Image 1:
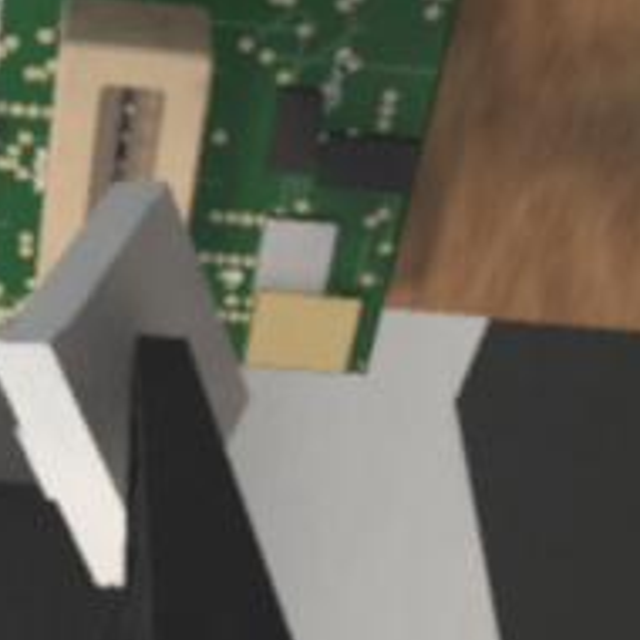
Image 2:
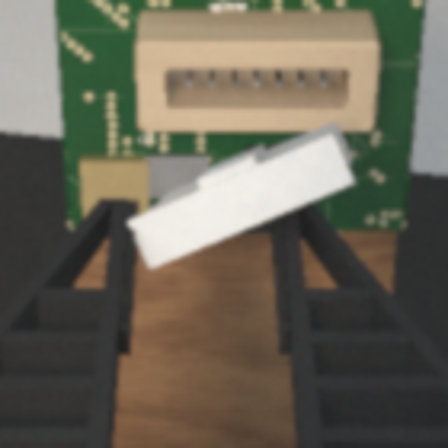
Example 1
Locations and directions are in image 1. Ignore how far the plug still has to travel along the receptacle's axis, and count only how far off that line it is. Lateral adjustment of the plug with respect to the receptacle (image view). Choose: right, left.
Left
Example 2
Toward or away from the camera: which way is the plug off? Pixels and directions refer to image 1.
Away from the camera
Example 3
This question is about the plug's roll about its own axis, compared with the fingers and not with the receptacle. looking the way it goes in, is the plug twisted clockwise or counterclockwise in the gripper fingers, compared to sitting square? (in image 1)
counterclockwise
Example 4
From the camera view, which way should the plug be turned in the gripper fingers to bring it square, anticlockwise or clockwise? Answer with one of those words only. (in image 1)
clockwise
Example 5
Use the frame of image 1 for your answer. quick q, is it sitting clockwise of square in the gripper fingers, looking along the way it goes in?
no
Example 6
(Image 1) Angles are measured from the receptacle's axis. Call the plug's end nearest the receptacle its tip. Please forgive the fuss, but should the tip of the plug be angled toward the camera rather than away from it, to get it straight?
No
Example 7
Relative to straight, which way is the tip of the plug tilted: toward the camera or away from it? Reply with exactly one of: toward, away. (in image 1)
toward
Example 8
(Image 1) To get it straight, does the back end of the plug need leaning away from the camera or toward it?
Toward the camera
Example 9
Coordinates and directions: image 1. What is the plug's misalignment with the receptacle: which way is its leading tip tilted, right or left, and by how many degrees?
Right, 25 degrees
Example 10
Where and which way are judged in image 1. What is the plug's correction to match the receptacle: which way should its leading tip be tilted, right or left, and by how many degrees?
Left, 25 degrees
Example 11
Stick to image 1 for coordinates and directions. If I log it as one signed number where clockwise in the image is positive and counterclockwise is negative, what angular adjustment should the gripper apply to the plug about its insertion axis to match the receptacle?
26°
